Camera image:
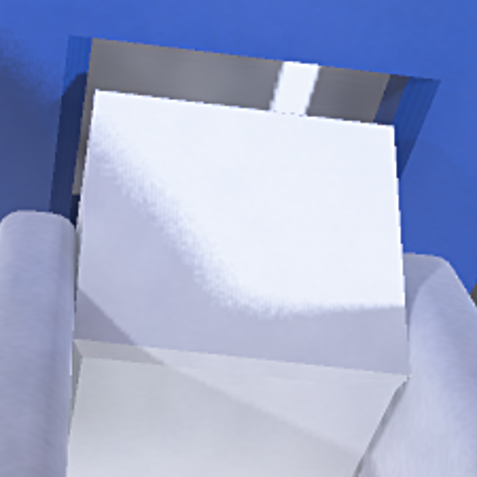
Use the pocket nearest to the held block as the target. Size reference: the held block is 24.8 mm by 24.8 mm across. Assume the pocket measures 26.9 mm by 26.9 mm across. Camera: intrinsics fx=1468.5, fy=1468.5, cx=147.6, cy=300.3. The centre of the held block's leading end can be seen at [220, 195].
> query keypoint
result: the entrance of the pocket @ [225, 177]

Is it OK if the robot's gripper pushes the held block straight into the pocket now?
Yes. It's lined up and straight, so push it straight in.
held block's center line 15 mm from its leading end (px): [217, 334]
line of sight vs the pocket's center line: 50°
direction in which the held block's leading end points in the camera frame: [0.05, -0.82, 0.58]
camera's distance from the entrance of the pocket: 13.3 cm
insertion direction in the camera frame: [0.04, -0.82, 0.58]
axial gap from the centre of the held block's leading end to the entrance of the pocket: 2.2 mm
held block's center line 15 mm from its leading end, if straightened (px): [218, 334]
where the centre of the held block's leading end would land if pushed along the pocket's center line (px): [221, 176]
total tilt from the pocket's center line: 0°
